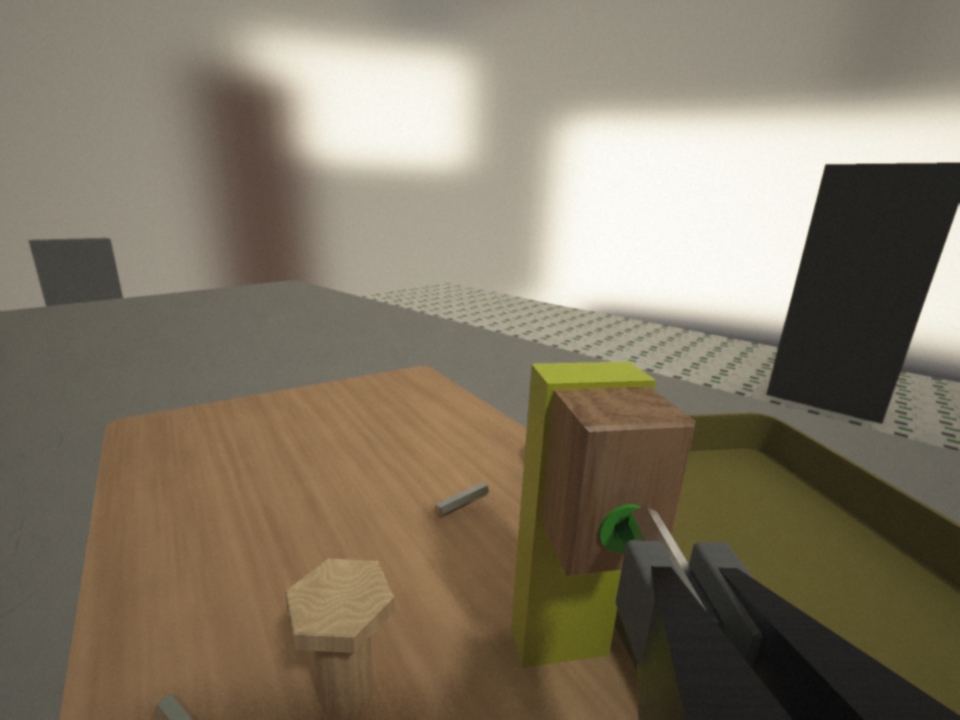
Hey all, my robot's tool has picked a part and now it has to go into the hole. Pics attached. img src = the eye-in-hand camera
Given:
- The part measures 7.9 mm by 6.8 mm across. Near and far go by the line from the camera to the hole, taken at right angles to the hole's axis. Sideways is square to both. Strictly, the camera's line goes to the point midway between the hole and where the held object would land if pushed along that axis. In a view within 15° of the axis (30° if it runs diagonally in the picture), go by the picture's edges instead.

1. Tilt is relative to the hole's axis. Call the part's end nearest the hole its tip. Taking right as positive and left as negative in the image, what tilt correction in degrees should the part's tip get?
-7°
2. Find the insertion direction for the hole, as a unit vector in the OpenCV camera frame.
[-0.17, -0.33, 0.93]
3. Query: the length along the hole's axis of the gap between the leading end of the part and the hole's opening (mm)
3.0 mm
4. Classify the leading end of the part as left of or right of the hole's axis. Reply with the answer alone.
Right
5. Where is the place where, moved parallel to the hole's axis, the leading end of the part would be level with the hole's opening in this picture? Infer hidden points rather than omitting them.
(636, 509)
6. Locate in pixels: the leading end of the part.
(642, 517)
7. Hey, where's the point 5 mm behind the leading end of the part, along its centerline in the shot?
(649, 530)
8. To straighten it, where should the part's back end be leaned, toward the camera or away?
It should be leaned away from the camera.
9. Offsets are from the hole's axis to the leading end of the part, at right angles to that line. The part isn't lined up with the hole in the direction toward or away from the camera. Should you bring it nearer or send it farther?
Farther
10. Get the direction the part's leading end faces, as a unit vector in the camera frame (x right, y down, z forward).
[-0.03, -0.33, 0.94]
